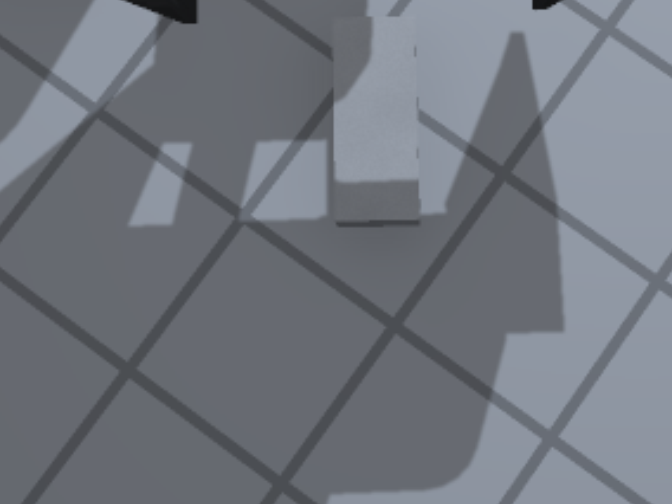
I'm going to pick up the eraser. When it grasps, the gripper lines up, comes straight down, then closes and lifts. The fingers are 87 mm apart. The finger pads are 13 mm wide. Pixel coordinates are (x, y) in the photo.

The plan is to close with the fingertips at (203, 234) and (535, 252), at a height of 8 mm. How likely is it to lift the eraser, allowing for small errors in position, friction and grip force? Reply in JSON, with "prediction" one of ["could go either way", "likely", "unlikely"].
{"prediction": "could go either way"}
